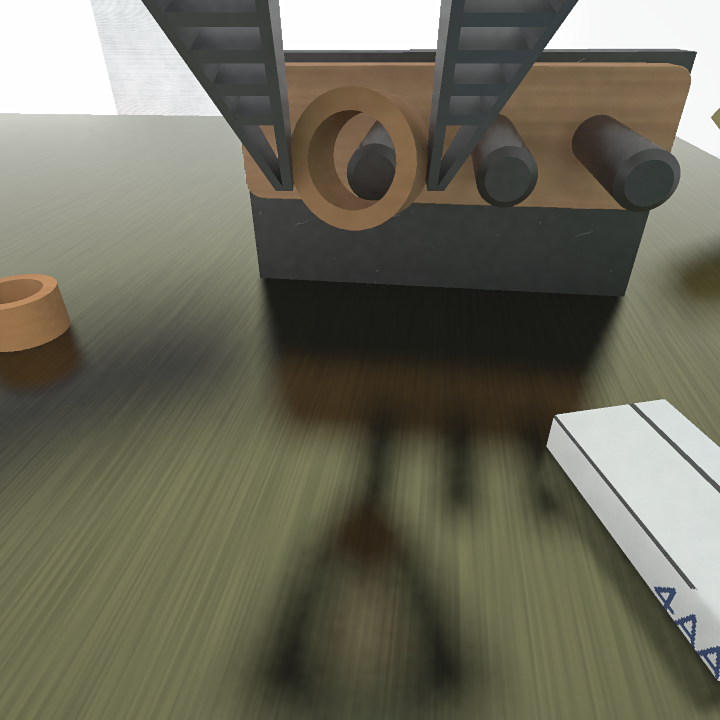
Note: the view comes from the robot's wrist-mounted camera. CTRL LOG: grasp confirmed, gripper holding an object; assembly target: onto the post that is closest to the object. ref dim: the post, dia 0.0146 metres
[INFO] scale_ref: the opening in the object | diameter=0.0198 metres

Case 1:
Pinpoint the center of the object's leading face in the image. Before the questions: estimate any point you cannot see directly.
(372, 157)
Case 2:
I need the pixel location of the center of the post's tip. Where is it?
(374, 176)
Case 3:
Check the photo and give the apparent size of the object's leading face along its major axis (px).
129
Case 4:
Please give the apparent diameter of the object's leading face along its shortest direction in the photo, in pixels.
114
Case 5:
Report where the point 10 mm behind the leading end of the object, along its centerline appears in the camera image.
(359, 160)
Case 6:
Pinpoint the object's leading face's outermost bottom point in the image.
(369, 218)
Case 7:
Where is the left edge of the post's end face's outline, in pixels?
(353, 175)
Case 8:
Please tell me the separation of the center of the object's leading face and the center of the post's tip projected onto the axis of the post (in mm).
3
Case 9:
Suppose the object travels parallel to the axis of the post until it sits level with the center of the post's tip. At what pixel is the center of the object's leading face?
(374, 154)
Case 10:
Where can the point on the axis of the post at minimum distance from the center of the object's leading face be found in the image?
(372, 179)
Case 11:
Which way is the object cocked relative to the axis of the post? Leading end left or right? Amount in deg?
11° right
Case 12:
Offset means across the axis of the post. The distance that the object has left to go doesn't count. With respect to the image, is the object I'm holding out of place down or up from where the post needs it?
up
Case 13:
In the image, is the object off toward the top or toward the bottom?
Top
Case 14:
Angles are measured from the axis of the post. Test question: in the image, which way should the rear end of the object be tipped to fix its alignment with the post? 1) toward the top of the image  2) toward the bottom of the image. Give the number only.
2
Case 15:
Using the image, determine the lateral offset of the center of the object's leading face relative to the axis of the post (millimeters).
5
